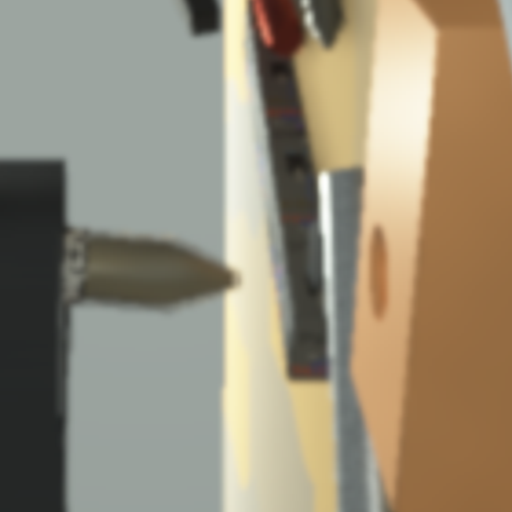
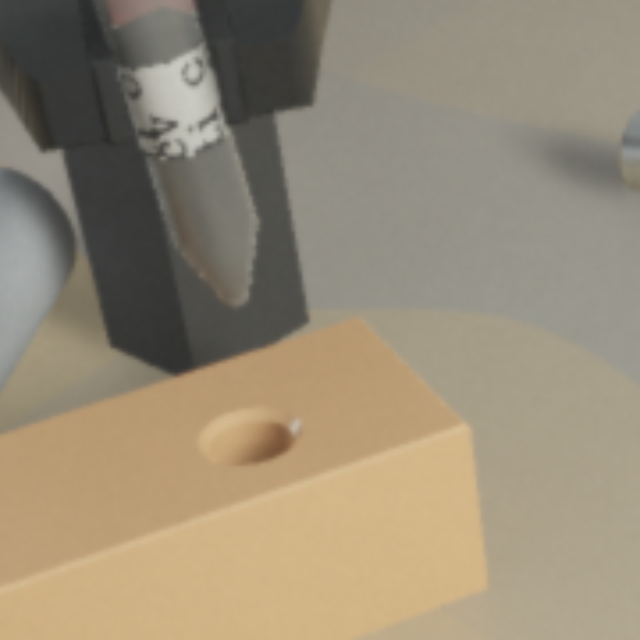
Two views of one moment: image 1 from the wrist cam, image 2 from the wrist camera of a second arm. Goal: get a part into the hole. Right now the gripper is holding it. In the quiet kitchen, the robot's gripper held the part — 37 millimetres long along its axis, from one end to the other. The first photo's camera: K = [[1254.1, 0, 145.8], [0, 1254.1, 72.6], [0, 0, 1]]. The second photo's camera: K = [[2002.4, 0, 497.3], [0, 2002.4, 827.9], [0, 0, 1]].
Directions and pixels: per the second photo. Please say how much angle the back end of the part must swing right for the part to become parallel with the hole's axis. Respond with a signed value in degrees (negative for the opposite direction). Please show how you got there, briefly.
Leading end at (237, 301)
30 mm back along its center line: (149, 19)
If it were straight, that would be at (181, 12)
The difference has a component of 32.8 px left
At about 10.69 px/mm, that's 32.8 / 10.69 = 3.1 mm
Its back end leans asin(3.1 / 30) = 6° that way, so its leading end points right
Answer: +6
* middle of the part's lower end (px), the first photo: (240, 280)
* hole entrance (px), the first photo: (378, 272)
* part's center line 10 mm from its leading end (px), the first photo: (155, 273)
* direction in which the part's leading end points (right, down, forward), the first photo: [0.99, 0.10, 0.07]
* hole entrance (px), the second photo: (249, 436)
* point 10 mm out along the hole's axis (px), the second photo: (233, 355)
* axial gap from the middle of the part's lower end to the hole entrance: 16.1 mm
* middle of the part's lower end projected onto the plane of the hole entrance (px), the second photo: (263, 434)
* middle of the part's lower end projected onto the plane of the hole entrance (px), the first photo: (376, 281)
